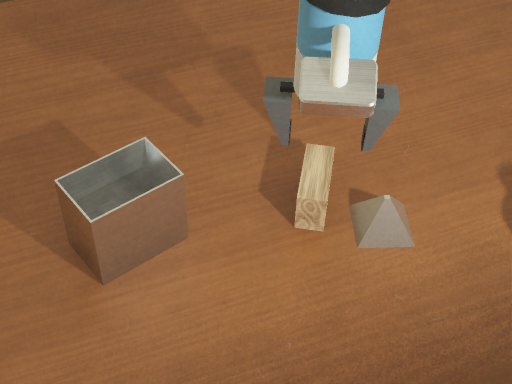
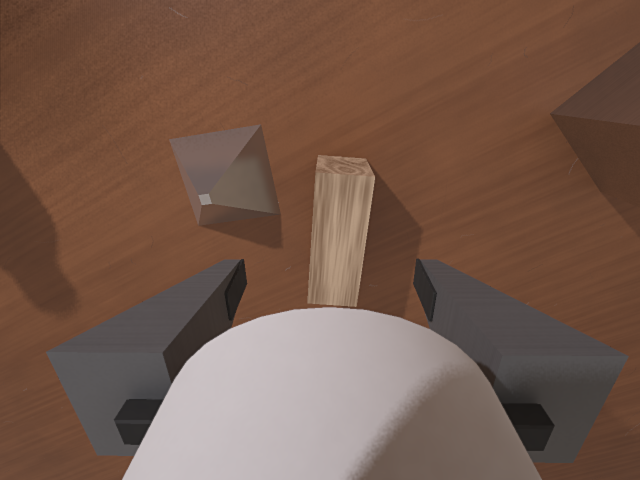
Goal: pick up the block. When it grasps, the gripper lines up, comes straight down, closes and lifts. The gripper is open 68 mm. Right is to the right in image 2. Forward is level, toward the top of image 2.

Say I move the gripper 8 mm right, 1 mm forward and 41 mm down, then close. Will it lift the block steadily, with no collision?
No

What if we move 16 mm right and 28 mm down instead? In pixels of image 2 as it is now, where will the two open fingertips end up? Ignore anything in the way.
(292, 242) and (434, 241)

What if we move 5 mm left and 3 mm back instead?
(233, 277) and (400, 277)
